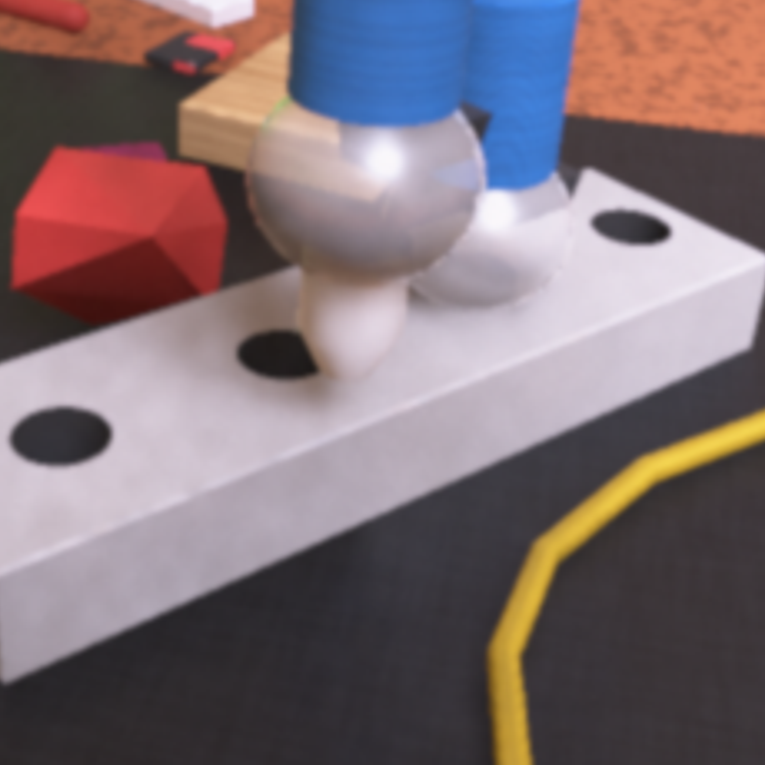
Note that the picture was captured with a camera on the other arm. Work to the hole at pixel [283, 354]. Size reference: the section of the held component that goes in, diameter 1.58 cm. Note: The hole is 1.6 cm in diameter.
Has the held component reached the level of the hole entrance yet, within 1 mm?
No
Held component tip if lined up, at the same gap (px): (285, 298)
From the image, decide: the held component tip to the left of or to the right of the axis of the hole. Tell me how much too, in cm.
Right, 1.00 cm
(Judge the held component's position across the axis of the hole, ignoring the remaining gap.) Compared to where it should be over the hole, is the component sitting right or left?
right
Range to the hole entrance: 24.6 cm
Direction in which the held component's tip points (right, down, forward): [-0.05, 0.87, 0.49]
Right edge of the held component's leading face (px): (372, 369)
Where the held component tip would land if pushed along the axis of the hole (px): (341, 425)
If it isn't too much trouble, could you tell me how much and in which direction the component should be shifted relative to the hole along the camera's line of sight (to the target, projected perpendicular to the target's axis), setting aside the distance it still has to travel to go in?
19.7 mm away from the camera
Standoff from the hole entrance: 1.09 cm
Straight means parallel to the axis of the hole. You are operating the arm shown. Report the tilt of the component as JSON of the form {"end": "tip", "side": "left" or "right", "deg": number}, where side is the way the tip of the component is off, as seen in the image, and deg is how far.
{"end": "tip", "side": "left", "deg": 2}
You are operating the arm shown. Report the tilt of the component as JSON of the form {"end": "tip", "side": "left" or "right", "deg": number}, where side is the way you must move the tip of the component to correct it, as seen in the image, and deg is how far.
{"end": "tip", "side": "right", "deg": 2}
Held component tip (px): (345, 367)
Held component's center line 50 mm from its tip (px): (377, 51)
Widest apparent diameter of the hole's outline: 95 px
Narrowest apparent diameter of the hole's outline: 51 px
